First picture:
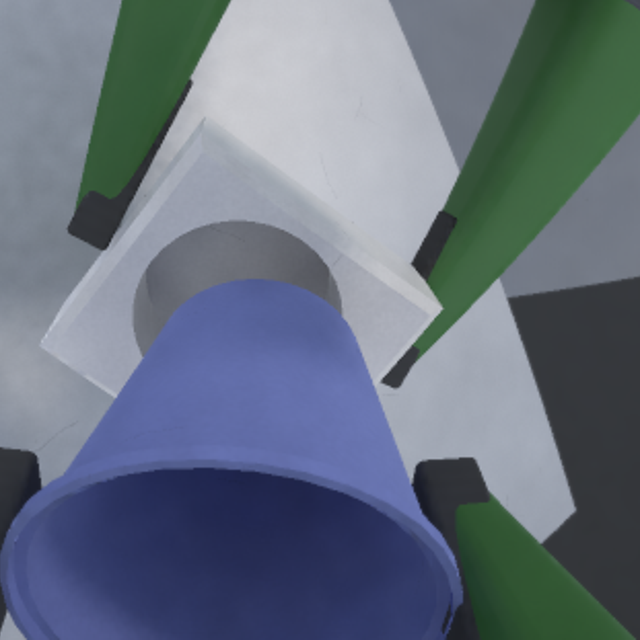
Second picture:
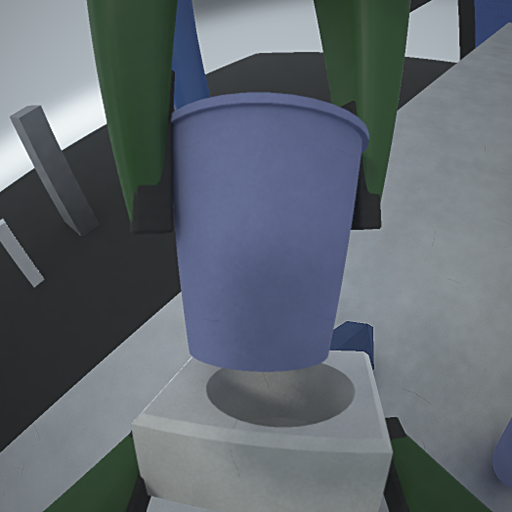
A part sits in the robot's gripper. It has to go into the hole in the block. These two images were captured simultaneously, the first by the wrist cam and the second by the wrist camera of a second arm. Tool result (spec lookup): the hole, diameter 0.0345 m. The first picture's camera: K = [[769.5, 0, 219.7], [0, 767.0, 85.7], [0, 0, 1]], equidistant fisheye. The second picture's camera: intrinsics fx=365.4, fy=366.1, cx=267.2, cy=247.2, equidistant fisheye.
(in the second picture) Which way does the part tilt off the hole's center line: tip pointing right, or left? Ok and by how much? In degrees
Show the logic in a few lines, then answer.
Tip at [258, 351]
50 mm back along its center line: [265, 139]
If it were straight, that would be at [261, 130]
The difference has a component of 2.9 px right
At about 4.38 px/mm, that's 2.9 / 4.38 = 0.7 mm
Its back end leans asin(0.7 / 50) = 1° that way, so its tip points left
Answer: Left, 1°

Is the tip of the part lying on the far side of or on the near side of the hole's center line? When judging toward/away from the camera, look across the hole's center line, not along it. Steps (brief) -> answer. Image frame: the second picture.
The second picture: tip at [258, 351], hole at [280, 385]
The first picture: tip at [257, 368], hole at [237, 320]
Let g be the gap along the axis, d the offset away from the second picture's camera, and s the offset to the right in the second picture
s ≈ -5.3 mm
In the second picture it looks 8.0 mm out along the axis: 0.88 g + 0.47 d + 0.02 s = 8.0
In the first picture it looks 7.7 mm out along the axis: 0.39 g + 0.8 d - 0.44 s = 7.7
Solving: g = 7.6 mm, d = 3.0 mm
Answer: Far side

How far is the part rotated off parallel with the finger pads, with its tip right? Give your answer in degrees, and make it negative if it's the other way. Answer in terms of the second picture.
-5

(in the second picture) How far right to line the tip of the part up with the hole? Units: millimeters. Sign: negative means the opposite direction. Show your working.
Tip at [258, 351], hole at [280, 385]
Gap along the axis ≈ 7.6 mm
Pushed straight in, it lands at [258, 379]
Its miss has a component of 22.3 px left
Scale that way ≈ 4.24 px/mm
Offset = 22.3 / 4.24 = 5.3 mm
Answer: 5.3

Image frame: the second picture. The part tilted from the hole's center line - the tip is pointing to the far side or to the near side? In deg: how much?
Near side, 9°

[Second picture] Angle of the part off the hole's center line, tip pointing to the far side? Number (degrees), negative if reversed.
-9
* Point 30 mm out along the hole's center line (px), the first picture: [237, 411]
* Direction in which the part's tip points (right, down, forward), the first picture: [0.11, -0.22, 0.97]
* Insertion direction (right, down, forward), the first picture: [0.02, -0.10, 0.99]
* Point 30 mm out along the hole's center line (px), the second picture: [284, 258]
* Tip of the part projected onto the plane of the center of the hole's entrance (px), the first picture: [256, 348]

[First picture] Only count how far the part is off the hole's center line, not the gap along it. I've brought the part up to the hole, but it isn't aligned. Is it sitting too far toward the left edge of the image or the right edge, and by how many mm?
The right edge, 3.0 mm

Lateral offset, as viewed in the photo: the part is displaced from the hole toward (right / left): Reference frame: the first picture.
Right

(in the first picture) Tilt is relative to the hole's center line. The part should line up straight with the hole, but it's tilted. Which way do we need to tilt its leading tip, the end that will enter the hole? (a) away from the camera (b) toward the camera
a
